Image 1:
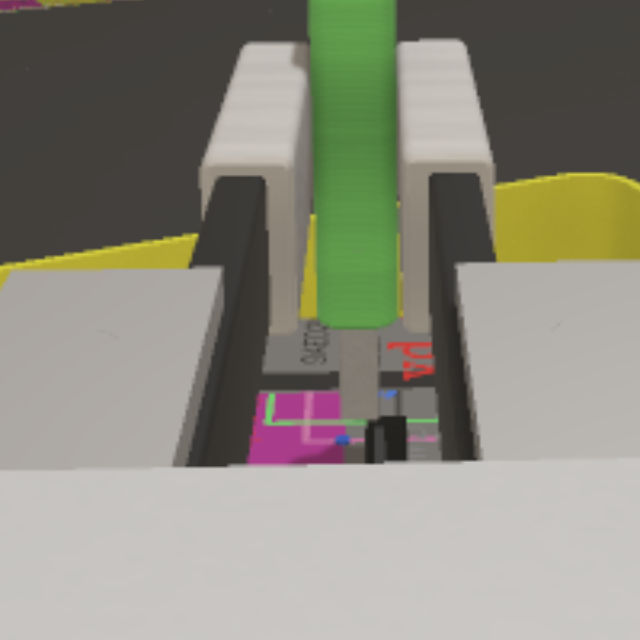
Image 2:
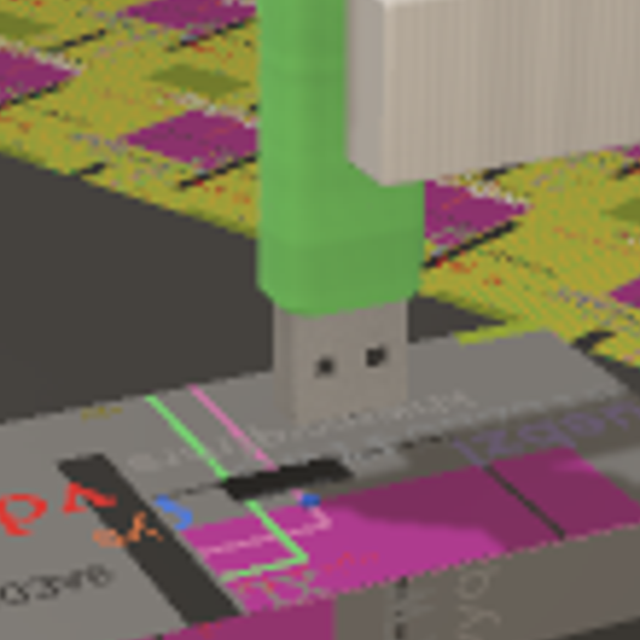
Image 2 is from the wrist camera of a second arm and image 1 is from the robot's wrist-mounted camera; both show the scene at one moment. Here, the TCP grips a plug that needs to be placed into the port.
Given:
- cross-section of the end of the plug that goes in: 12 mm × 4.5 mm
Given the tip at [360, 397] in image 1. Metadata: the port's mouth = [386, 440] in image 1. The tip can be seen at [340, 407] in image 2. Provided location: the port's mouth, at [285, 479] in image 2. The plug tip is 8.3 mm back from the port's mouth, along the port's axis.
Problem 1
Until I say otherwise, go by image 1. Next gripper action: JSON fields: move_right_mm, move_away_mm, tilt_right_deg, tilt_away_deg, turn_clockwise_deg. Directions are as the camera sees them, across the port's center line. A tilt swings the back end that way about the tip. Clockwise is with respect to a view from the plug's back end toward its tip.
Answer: {"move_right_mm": 3.1, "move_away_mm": 4.4, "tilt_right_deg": 0, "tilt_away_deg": 0, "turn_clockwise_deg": 0}
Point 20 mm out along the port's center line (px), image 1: [384, 291]
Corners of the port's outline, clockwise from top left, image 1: [365, 416], [406, 415], [408, 466], [365, 467]
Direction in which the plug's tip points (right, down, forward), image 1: [0.01, 0.97, 0.26]
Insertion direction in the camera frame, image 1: [0.01, 0.97, 0.26]
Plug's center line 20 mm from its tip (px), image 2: [342, 210]
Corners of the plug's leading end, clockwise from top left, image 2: [273, 409], [386, 386], [407, 404], [293, 428]
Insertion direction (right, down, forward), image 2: [0.00, 0.88, 0.48]
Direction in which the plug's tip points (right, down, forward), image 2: [0.00, 0.88, 0.48]
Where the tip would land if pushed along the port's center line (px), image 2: [340, 483]
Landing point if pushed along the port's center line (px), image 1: [361, 459]
